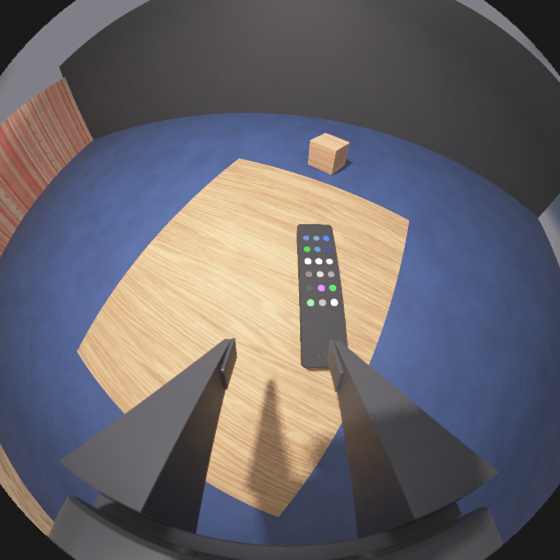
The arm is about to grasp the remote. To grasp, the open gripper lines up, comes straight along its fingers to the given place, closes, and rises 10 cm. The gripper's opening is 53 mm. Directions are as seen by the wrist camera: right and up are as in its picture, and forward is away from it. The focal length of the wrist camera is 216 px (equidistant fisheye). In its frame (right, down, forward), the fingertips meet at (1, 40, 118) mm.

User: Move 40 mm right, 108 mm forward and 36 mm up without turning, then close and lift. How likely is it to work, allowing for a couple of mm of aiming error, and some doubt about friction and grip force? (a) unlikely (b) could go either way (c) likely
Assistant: c

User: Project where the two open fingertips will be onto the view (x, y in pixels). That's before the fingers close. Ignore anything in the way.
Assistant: (293, 283) and (342, 284)
